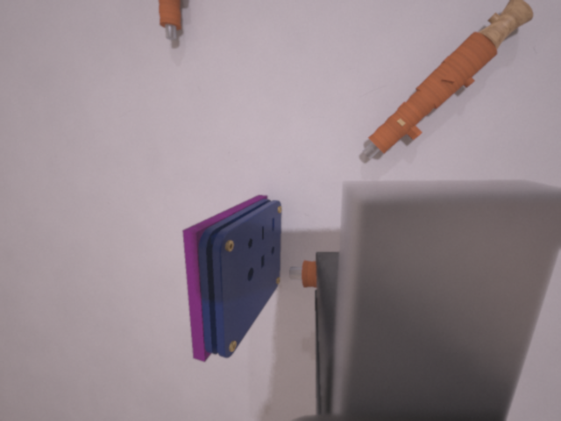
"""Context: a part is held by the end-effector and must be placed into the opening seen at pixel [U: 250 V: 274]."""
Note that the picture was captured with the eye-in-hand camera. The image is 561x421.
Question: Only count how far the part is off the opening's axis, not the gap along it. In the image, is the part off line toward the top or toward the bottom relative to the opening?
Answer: Toward the top
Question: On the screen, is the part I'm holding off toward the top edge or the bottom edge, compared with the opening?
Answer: top
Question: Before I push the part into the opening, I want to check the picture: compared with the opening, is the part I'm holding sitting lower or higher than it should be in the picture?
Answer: higher
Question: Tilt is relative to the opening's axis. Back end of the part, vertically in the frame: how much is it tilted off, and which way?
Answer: 8°, up
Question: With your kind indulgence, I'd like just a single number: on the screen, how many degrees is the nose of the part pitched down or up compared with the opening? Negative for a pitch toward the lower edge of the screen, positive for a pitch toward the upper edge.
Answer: -8°
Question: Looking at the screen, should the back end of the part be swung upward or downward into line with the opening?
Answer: downward
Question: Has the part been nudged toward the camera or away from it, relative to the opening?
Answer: Toward it
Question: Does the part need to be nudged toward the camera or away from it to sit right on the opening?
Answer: Away from it
